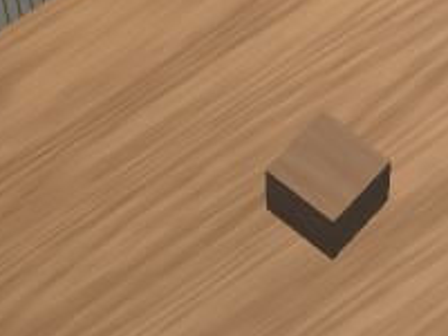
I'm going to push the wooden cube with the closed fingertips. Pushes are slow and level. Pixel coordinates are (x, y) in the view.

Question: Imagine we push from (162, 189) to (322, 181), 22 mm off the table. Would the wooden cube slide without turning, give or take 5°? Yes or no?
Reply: Yes
